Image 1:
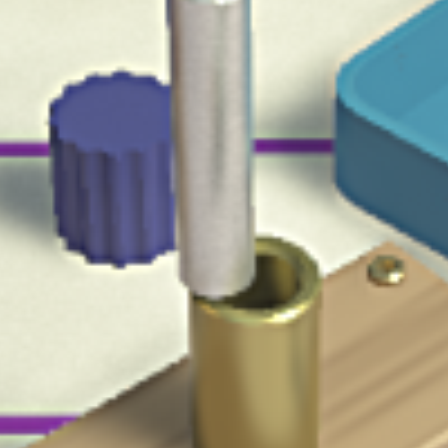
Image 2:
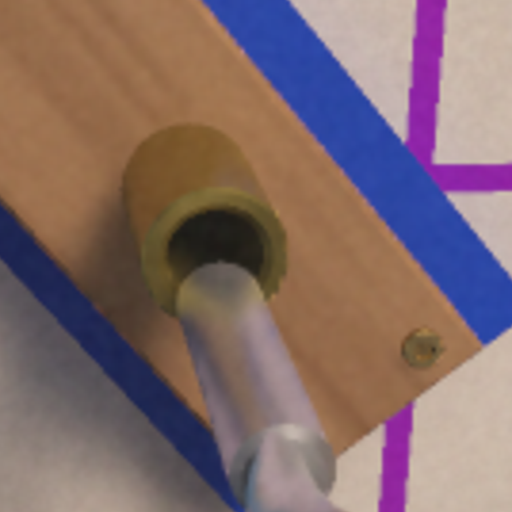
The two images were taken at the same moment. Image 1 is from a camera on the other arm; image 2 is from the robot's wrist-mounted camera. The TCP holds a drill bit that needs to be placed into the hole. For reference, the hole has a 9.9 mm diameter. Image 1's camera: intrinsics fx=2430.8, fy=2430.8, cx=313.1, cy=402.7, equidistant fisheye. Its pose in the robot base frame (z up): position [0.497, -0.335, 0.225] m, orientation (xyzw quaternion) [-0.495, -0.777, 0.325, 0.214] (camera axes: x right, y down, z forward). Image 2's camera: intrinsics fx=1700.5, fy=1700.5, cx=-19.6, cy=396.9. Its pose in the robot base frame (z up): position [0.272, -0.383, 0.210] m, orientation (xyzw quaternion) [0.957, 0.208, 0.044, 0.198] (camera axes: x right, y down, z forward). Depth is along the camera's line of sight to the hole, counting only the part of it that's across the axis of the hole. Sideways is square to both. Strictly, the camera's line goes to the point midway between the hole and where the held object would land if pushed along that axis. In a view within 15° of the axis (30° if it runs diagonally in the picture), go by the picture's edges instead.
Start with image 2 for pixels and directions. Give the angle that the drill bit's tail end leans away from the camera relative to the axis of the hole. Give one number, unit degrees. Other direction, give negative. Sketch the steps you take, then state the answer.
If it were straight, the drill bit would be seen about 22° from end-on
It's seen about 22° from end-on
Its tail end leans 22 - 22 = 0°
Final answer: 0
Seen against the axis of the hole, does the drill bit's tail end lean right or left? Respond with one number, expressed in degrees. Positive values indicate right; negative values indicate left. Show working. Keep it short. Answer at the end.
Leading end at x=217, y=299
30 mm back along its center line: x=264, y=423
If it were straight, that would be at x=263, y=422
The difference has a component of 0.1 px left
At about 11.94 px/mm, that's 0.1 / 11.94 = 0.0 mm
Its tail end leans asin(0.0 / 30) = 0° that way
Final answer: 0
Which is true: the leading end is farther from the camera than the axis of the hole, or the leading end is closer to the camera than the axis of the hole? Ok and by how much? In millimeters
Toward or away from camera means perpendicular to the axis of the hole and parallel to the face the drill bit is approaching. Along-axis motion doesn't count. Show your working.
Image 2: leading end at x=217, y=299, hole at x=215, y=260
Image 1: leading end at x=216, y=277, hole at x=254, y=275
Let g be the gap along the axis, d the offset away from image 2's camera, and s the offset to the right in image 2
s ≈ -1.2 mm
In image 2 it looks 3.8 mm out along the axis: 0.35 g + 0.94 d + 0.01 s = 3.8
In image 1 it looks -0.1 mm out along the axis: 0.75 g - 0.24 d - 0.61 s = -0.1
Solving: g = 0.2 mm, d = 4.0 mm
Final answer: 4.0 mm farther
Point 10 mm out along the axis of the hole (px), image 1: x=253, y=205
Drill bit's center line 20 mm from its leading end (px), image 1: x=212, y=133
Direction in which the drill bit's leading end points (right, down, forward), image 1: [-0.01, 0.71, 0.70]
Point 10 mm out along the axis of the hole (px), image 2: x=228, y=294
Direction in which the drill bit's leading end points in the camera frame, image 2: [0.00, -0.40, 0.92]
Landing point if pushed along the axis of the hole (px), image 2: x=217, y=299
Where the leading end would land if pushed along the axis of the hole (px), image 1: x=216, y=278
